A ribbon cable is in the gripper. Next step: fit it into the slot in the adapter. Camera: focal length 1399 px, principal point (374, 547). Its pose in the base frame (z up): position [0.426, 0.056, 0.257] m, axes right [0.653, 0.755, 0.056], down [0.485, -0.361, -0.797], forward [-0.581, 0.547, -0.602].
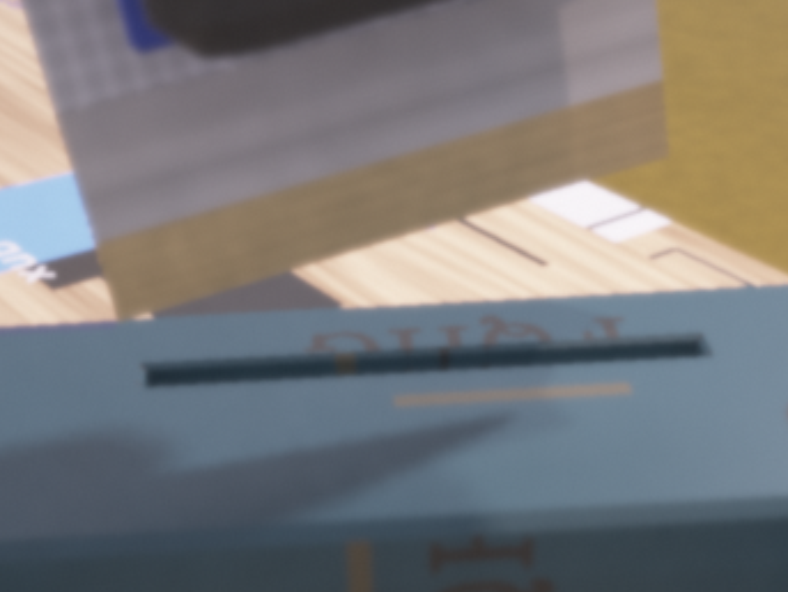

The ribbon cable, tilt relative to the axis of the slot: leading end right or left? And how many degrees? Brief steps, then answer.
Leading end at (402, 234)
10 mm back along its center line: (363, 29)
If it were straight, that would be at (397, 30)
The difference has a component of 34.2 px left
At about 21.52 px/mm, that's 34.2 / 21.52 = 1.6 mm
Its back end leans asin(1.6 / 10) = 9° that way, so its leading end points right
Answer: 9° right

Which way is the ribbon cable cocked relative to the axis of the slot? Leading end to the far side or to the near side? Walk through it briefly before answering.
If it were straight, the ribbon cable would be seen about 67° from end-on
It's seen about 72° from end-on
Its back end leans 72 - 67 = 5° to the far side, so its leading end points to the near side
Answer: near side

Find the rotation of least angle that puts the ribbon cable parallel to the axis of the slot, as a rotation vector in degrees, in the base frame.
[-3, 10, 0]

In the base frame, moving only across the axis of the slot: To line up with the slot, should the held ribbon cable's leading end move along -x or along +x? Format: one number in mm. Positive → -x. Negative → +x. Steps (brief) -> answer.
Move right ≈ 1.0 mm, along [0.66, 0.74, 0.09]
Move to the far side ≈ 2.7 mm, along [-0.75, 0.67, -0.02]
x: 1.0 × 0.66 + 2.7 × -0.75 = -1.4 mm
Answer: 1.4

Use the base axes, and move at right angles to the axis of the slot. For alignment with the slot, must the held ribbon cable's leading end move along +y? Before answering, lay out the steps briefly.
Move right ≈ 1.0 mm, along [0.66, 0.74, 0.09]
Move to the far side ≈ 2.7 mm, along [-0.75, 0.67, -0.02]
y: 1.0 × 0.74 + 2.7 × 0.67 = 2.5 mm
Answer: yes

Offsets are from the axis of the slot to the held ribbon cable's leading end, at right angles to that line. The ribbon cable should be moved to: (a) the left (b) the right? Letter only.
b

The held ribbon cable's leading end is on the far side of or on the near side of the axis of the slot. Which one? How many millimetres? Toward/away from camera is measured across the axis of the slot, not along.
2.7 mm to the near side

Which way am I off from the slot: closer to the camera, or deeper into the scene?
Closer to the camera.

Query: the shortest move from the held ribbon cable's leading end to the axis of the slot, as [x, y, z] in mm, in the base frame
[-1.3, 2.5, 0.0]

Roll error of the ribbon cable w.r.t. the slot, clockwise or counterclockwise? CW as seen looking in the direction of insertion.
counterclockwise

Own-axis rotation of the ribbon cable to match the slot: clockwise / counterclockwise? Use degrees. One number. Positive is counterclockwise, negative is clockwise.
-16
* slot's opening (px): (424, 359)
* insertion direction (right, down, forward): [0.03, 0.81, 0.59]
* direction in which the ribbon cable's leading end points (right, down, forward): [0.19, 0.84, 0.50]
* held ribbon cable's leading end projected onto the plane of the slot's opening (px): (405, 383)
